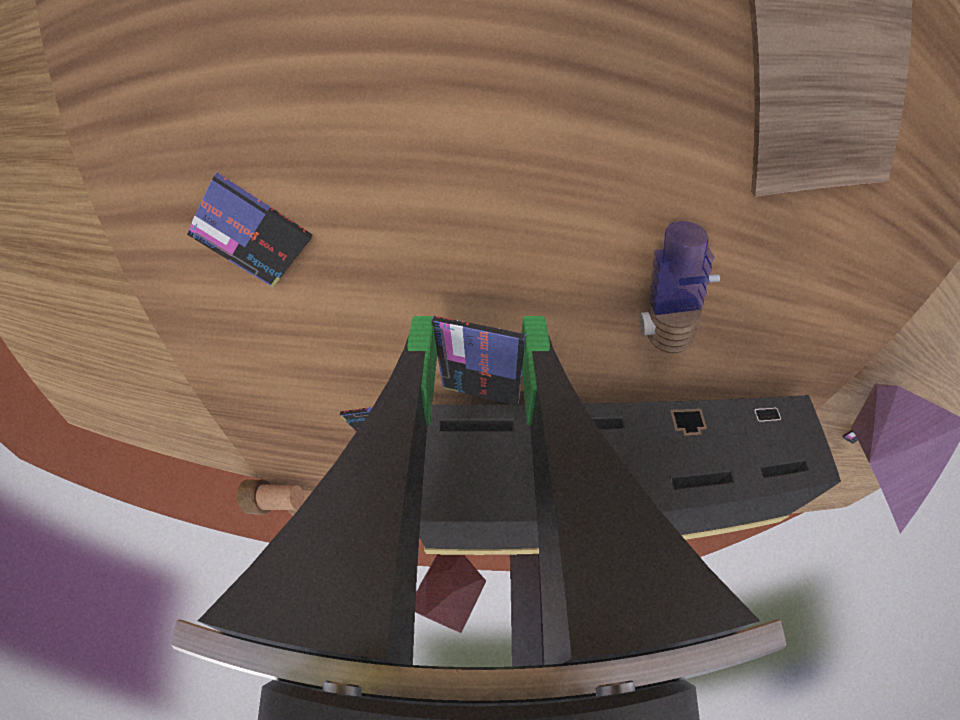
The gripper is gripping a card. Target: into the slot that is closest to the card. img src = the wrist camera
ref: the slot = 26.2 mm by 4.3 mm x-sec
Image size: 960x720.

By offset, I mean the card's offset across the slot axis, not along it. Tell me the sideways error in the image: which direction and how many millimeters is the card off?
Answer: Right, 1.3 mm

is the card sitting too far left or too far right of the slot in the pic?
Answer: too far right

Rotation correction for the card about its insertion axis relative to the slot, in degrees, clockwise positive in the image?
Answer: -16

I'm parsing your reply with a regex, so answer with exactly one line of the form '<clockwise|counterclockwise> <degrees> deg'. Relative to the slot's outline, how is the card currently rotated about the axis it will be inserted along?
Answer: clockwise 16 deg

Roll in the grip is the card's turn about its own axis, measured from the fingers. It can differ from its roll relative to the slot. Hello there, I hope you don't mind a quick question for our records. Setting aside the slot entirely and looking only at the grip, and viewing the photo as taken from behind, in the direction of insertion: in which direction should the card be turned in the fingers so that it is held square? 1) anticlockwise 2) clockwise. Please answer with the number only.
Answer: 1

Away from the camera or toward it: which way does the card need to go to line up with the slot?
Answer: away

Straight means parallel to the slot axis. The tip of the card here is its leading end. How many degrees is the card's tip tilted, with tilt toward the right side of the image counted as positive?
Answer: 2°
